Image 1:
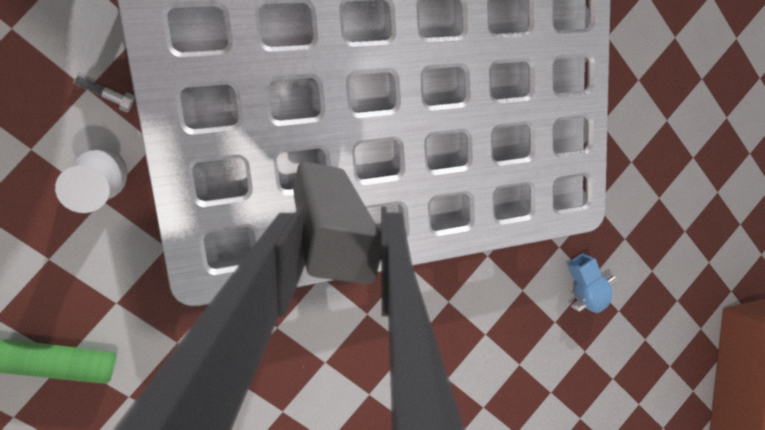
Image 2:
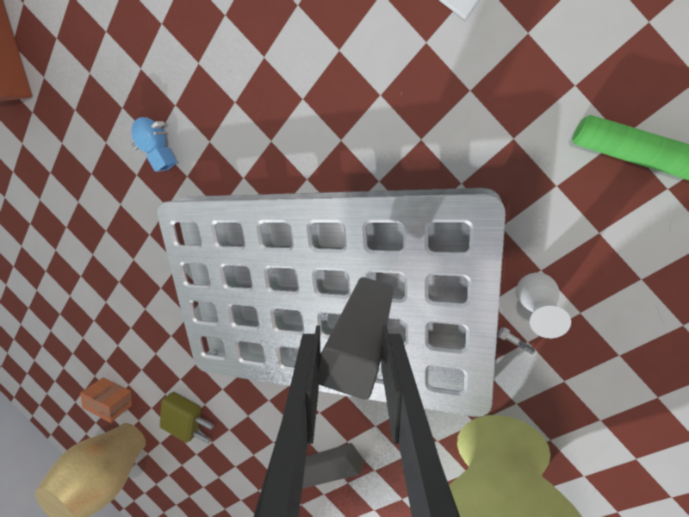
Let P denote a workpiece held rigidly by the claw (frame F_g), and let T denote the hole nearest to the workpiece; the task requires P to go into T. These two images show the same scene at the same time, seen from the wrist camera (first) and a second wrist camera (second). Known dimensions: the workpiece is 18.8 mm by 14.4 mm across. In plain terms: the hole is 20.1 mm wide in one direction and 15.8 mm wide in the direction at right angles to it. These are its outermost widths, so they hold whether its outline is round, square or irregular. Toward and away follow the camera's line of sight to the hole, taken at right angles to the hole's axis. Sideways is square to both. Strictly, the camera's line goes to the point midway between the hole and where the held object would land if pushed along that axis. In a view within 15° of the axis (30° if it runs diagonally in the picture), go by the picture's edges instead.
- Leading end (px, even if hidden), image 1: [319, 182]
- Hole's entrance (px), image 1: [303, 170]
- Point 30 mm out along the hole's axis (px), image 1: [318, 181]
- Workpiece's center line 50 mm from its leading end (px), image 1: [334, 224]
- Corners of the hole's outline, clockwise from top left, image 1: [276, 153], [325, 148], [329, 185], [281, 192]
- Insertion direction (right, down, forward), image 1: [-0.31, -0.21, 0.93]
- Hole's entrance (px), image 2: [386, 286]
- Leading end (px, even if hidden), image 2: [373, 293]
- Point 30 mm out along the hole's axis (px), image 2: [372, 311]
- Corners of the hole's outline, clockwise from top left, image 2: [367, 272], [403, 274], [404, 300], [369, 298]
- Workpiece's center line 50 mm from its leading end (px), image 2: [358, 338]
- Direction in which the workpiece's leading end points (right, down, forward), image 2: [0.20, -0.25, 0.95]
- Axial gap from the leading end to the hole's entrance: 15.9 mm
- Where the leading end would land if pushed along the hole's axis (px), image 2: [380, 281]
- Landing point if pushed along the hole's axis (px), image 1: [311, 176]
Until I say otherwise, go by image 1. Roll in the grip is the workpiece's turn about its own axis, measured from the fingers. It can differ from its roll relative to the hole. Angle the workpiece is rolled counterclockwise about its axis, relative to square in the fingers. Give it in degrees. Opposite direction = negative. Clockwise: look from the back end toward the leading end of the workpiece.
-13
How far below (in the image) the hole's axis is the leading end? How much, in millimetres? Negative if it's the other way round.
2.8
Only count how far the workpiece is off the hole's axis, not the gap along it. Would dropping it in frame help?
No
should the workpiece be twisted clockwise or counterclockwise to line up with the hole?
counterclockwise
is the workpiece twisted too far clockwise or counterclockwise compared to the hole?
clockwise
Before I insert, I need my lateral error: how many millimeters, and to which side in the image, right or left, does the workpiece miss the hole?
3.1 mm, right
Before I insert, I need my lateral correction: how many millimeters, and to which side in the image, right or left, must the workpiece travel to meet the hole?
3.1 mm, left
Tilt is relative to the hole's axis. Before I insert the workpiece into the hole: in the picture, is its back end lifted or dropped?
Dropped
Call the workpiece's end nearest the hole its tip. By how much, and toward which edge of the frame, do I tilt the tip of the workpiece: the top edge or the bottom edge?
5° toward the bottom edge
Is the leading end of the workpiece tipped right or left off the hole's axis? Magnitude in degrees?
Right, 7°
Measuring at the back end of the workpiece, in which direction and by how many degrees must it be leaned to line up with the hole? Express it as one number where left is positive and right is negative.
-7°
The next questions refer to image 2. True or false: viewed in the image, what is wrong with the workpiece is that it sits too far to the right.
False
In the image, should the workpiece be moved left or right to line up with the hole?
Right
